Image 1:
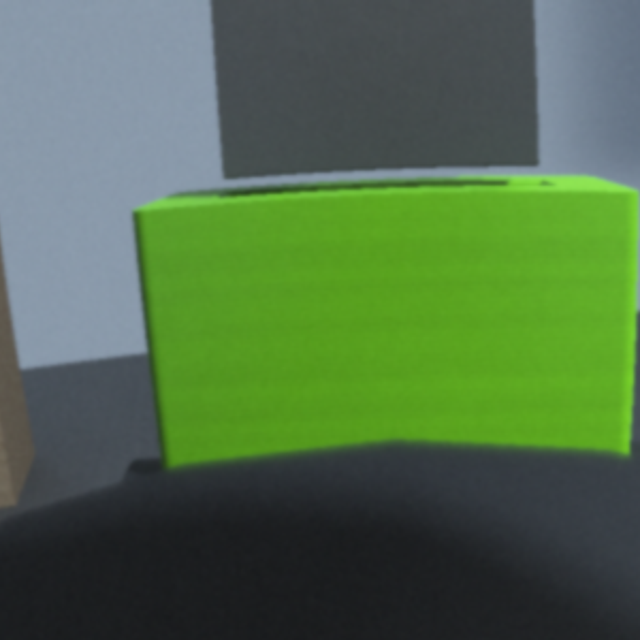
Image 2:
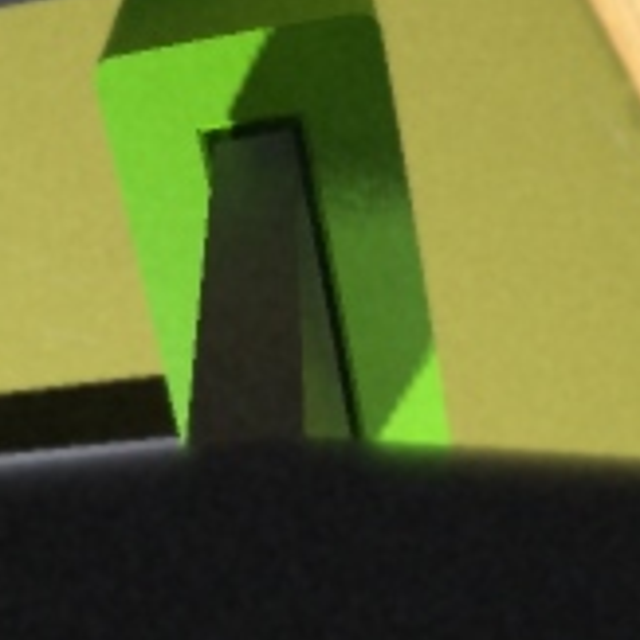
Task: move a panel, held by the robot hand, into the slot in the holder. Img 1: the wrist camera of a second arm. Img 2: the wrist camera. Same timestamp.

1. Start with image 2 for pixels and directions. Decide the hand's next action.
It's lined up and straight, so push it straight in.

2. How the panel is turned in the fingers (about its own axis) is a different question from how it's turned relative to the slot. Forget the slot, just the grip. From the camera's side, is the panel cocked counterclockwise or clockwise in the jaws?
counterclockwise

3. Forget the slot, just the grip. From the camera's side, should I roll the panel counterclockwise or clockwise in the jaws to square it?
clockwise
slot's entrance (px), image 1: (384, 185)
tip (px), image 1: (380, 168)
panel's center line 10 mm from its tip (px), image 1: (375, 55)
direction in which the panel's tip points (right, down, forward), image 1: [0.05, 0.91, 0.41]
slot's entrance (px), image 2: (290, 314)
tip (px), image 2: (290, 319)
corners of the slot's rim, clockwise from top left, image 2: (203, 132), (299, 115), (368, 480), (281, 494)
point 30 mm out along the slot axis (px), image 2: (294, 538)
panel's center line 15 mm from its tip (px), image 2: (293, 418)
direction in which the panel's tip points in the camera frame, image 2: [0.07, -0.54, 0.84]
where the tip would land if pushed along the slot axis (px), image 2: (290, 310)
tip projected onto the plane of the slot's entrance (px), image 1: (381, 185)
